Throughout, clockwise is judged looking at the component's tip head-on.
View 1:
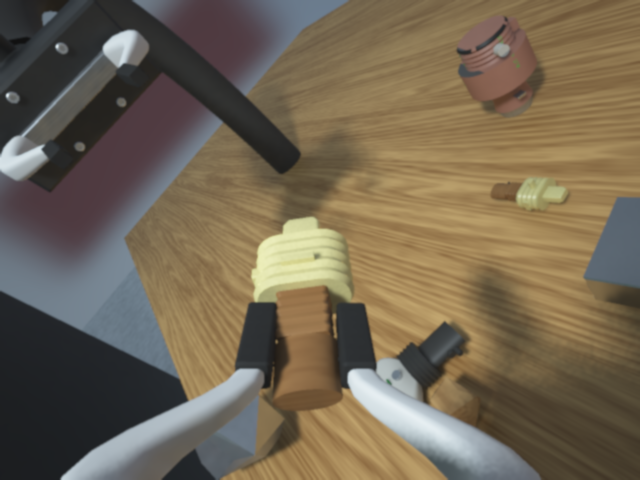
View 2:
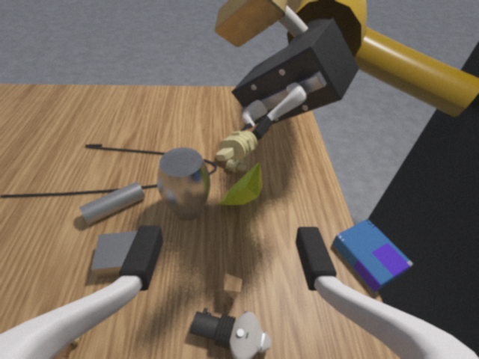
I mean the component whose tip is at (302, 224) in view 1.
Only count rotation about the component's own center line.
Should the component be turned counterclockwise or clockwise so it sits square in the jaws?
counterclockwise
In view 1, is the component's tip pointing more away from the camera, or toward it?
away
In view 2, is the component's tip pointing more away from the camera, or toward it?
toward
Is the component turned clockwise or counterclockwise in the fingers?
clockwise
